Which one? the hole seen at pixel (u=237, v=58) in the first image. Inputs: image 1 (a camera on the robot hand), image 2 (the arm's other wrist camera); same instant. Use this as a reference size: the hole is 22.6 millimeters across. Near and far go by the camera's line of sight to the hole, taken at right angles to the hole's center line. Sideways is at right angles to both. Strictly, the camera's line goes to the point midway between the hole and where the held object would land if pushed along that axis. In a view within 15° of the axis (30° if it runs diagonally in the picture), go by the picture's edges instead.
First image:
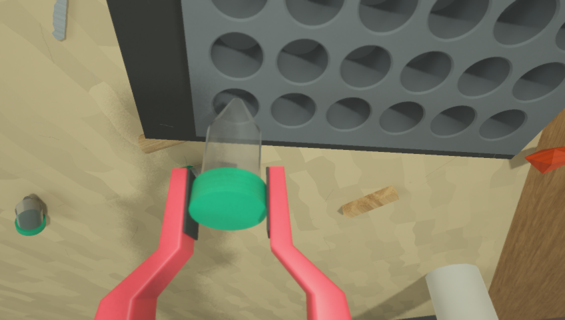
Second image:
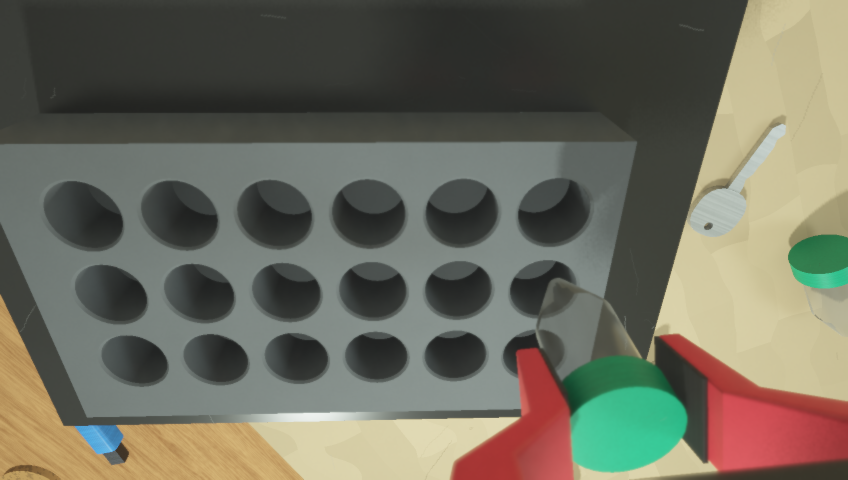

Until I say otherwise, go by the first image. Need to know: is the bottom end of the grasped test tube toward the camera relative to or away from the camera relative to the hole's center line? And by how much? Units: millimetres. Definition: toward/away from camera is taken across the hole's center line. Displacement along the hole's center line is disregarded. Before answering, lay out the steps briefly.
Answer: The first image: tip at [237, 102], hole at [237, 58]
The second image: tip at [556, 285], hole at [543, 289]
Let g be the gap along the axis, d the offset away from the first image's camera, and s the offset to the right in the first image
s ≈ 1.6 mm
In the first image it looks 18.3 mm out along the axis: 0.57 g + 0.82 d - 0.01 s = 18.3
In the second image it looks 0.2 mm out along the axis: 0.61 g - 0.7 d - 0.37 s = 0.2
Solving: g = 15.0 mm, d = 11.9 mm
Final answer: 11.9 mm away

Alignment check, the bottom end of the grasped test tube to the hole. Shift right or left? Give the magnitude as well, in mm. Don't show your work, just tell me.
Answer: 1.6 mm left

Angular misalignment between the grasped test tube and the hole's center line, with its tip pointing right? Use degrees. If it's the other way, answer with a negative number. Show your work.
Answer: Tip at [237, 102]
50 mm back along its center line: [229, 202]
If it were straight, that would be at [229, 202]
The difference has a component of 0.0 px right
At about 2.99 px/mm, that's 0.0 / 2.99 = 0.0 mm
Its rear end leans asin(0.0 / 50) = 0° that way
Final answer: 0

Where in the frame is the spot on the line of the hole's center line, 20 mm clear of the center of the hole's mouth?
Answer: [234, 87]

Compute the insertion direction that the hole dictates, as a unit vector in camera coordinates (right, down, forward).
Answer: [-0.03, -0.78, 0.63]

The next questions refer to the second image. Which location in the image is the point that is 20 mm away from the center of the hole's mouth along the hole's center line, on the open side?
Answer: [559, 327]

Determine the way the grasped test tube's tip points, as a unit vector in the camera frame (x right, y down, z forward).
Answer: [-0.03, -0.48, 0.88]

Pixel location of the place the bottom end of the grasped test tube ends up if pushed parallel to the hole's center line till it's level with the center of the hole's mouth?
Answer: [544, 259]

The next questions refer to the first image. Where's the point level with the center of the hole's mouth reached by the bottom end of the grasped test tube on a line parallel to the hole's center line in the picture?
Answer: [238, 80]
